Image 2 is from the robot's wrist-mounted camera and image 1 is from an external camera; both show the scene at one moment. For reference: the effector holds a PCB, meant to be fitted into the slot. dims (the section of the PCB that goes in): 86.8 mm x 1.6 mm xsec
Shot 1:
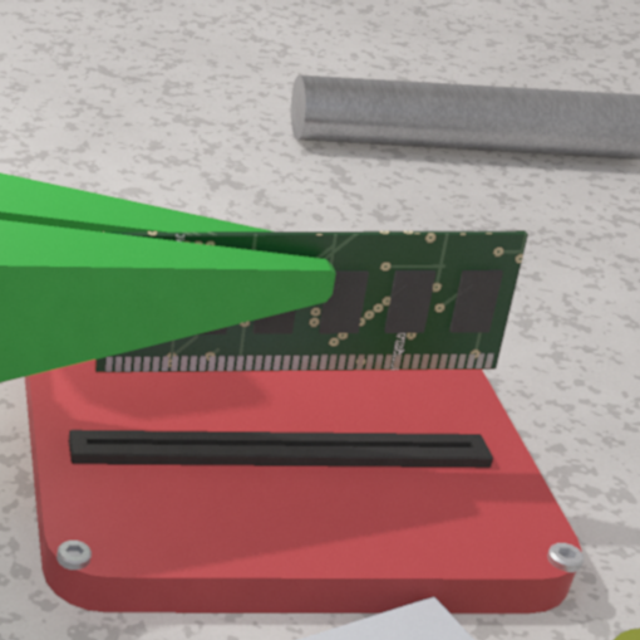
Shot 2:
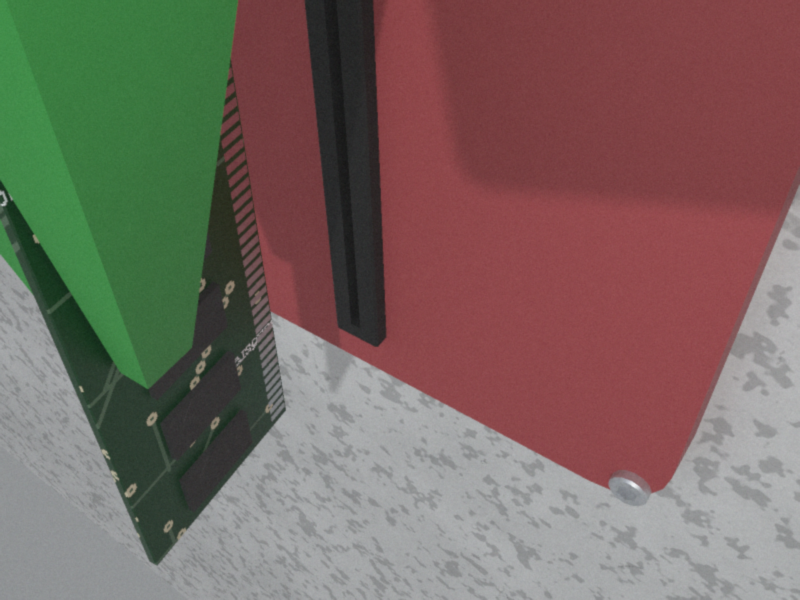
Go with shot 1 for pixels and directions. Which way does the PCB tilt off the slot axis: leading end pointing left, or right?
right
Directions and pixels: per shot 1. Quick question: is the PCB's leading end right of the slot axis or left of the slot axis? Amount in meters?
right, 0.0001 m
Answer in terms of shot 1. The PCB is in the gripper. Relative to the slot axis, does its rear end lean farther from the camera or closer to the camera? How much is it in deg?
farther, 2 deg
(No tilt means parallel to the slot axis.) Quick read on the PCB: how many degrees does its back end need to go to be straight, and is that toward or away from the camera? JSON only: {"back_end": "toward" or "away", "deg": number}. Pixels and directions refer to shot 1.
{"back_end": "toward", "deg": 2}
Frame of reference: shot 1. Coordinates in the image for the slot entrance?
[281, 443]
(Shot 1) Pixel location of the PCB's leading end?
[296, 369]
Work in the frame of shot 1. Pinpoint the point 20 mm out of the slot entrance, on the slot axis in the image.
[295, 369]
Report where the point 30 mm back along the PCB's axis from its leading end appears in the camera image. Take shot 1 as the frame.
[315, 244]
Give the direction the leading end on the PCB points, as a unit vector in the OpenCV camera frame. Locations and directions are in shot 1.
[-0.02, 0.85, 0.53]
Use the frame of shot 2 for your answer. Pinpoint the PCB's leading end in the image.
[251, 214]
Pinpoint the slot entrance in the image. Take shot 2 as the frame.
[340, 133]
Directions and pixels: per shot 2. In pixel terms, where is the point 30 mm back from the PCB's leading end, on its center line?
[92, 368]
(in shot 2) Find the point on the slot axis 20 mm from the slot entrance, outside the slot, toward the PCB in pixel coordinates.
[251, 214]
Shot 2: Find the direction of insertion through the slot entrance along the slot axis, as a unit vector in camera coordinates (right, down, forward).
[0.56, -0.63, 0.54]
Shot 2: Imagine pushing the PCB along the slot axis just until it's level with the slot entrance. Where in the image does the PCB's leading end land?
[340, 133]
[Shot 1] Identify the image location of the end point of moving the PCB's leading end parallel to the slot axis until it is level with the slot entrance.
[281, 443]
